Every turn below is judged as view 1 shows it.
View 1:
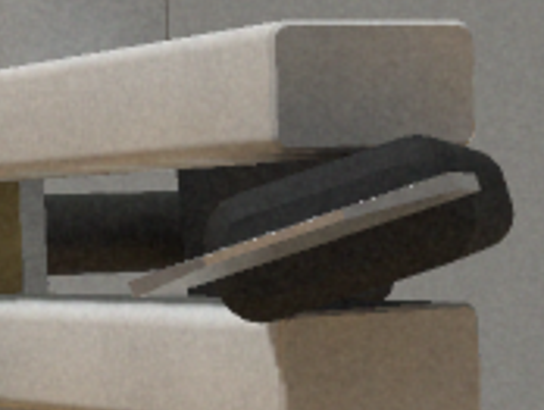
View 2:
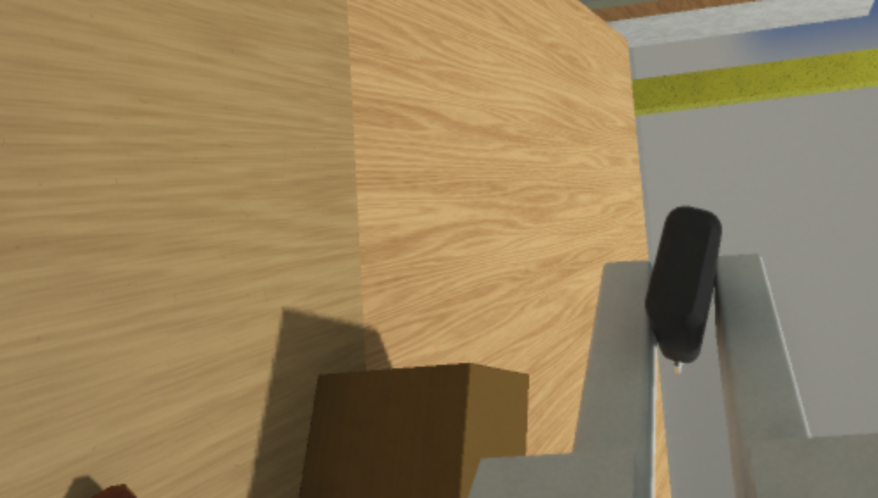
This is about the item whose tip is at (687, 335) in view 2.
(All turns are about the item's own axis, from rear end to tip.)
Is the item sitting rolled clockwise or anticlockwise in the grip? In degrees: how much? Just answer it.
anticlockwise, 16.3 deg
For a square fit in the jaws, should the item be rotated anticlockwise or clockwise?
clockwise
